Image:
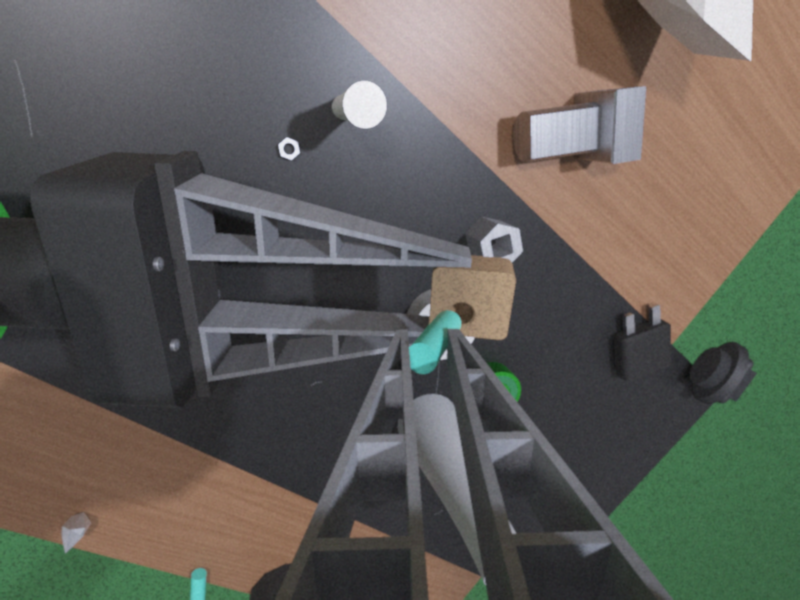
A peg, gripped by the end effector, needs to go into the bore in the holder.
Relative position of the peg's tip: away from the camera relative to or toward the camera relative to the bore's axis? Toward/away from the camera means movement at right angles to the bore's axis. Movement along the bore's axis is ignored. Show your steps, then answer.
Leading end at (447, 322), bore at (460, 314)
Gap along the axis ≈ 17.1 mm
Pushed straight in, it lands at (449, 301)
Its miss has a component of 12.4 px toward the camera
Scale that way ≈ 2.24 px/mm
Offset = 12.4 / 2.24 = 5.5 mm
=> toward
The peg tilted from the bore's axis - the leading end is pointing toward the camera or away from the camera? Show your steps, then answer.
Leading end at (447, 322)
30 mm back along its center line: (426, 351)
If it were straight, that would be at (444, 370)
The difference has a component of 15.5 px toward the camera
At about 2.73 px/mm, that's 15.5 / 2.73 = 5.7 mm
Its rear end leans asin(5.7 / 30) = 11° that way, so its leading end points away from the camera
=> away
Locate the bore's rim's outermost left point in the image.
(448, 314)
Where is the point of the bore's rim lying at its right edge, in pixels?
(473, 315)
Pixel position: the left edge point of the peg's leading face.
(435, 321)
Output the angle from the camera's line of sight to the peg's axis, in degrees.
22°
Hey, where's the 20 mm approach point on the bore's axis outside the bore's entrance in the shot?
(460, 340)
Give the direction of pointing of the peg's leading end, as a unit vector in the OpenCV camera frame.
[0.31, -0.25, 0.92]
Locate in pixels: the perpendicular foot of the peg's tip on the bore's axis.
(460, 336)
